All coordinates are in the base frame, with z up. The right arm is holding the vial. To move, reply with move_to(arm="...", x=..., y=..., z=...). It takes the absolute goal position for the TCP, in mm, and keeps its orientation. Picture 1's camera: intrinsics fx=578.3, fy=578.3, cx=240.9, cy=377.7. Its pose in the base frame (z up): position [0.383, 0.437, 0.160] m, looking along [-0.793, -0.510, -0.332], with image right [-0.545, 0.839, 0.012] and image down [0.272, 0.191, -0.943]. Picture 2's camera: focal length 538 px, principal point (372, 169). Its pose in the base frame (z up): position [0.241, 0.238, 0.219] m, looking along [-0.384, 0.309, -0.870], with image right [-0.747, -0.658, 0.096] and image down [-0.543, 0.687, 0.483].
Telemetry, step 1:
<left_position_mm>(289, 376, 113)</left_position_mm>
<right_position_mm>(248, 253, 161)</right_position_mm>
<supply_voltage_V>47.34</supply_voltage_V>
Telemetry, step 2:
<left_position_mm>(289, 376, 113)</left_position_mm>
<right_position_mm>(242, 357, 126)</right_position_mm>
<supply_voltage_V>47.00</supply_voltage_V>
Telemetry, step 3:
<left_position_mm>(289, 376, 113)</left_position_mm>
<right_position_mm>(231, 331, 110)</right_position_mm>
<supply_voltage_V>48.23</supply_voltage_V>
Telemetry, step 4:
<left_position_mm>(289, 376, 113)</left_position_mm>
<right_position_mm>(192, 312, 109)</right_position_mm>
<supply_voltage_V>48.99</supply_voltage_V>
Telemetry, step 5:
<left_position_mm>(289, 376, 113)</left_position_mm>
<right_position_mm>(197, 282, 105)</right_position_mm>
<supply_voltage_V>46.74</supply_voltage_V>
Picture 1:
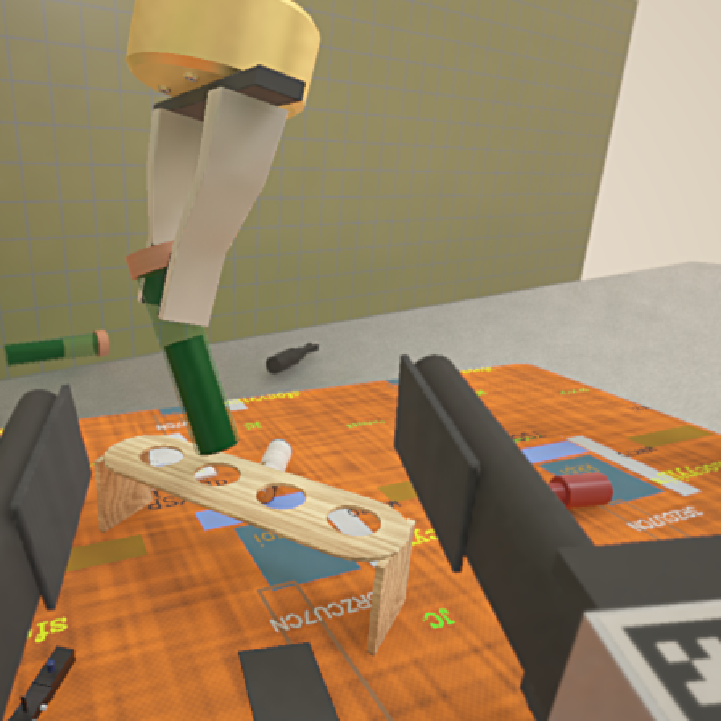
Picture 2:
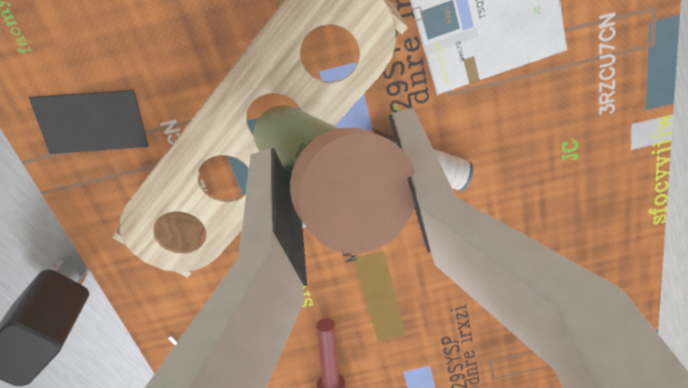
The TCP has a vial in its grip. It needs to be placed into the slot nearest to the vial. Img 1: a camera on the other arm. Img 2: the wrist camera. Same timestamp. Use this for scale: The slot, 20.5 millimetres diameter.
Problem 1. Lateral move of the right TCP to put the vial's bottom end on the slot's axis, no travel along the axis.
move_to(arm="right", x=200, y=284, z=105)
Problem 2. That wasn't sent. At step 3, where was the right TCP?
(231, 331, 110)
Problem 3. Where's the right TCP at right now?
(197, 282, 105)
